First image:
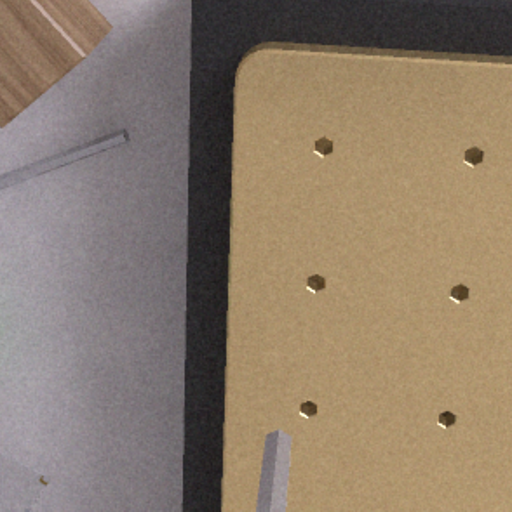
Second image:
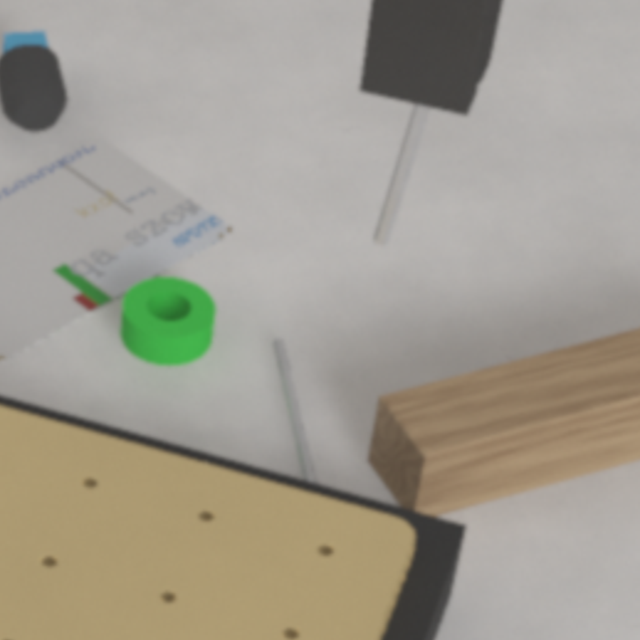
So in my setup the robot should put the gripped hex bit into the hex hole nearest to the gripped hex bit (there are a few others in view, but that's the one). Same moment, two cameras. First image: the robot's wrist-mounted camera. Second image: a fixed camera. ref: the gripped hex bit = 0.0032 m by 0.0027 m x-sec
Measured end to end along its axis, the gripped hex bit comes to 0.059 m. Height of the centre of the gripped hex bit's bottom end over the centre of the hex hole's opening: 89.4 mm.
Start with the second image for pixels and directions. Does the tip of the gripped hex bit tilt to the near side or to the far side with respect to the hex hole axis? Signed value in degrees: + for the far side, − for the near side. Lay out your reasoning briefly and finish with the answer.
If it were straight, the gripped hex bit would be seen about 51° from end-on
It's seen about 50° from end-on
Its back end leans 51 - 50 = 1° to the near side, so its tip points to the far side
Answer: 1
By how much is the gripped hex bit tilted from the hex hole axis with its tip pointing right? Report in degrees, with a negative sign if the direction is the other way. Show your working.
Tip at (380, 241)
30 mm back along its center line: (415, 128)
If it were straight, that would be at (400, 122)
The difference has a component of 15.4 px right
At about 5.23 px/mm, that's 15.4 / 5.23 = 2.9 mm
Its back end leans asin(2.9 / 30) = 6° that way, so its tip points left
Answer: -6
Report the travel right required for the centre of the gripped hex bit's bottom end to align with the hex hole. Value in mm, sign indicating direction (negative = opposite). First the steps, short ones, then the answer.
Tip at (380, 241), hex hole at (325, 549)
Gap along the axis ≈ 89.4 mm
Pushed straight in, it lands at (328, 546)
Its miss has a component of 2.0 px right
Scale that way ≈ 4.51 px/mm
Offset = 2.0 / 4.51 = 0.4 mm
Answer: -0.4
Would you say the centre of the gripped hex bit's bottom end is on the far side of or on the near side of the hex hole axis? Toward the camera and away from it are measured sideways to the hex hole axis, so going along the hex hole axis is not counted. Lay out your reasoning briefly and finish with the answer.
The second image: tip at (380, 241), hex hole at (325, 549)
The first image: tip at (278, 441), hex hole at (323, 146)
Let g be the gap along the axis, d the offset away from the second image's camera, and s the offset to the right in the second image
s ≈ 0.4 mm
In the second image it looks 63.8 mm out along the axis: 0.7 g + 0.71 d = 63.8
In the first image it looks -1.3 mm across the axis (right is positive): -0.98 d - 0.2 s = -1.3
Solving: g = 89.9 mm, d = 1.2 mm
Answer: far side
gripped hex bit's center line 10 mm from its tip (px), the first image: (272, 495)
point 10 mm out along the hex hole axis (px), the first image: (321, 167)
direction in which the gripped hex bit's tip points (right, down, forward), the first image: [0.03, -0.20, 0.98]
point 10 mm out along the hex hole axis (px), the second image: (330, 518)
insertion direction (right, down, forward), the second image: [0.03, 0.72, 0.69]
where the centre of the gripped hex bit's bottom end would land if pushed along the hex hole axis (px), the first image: (316, 145)
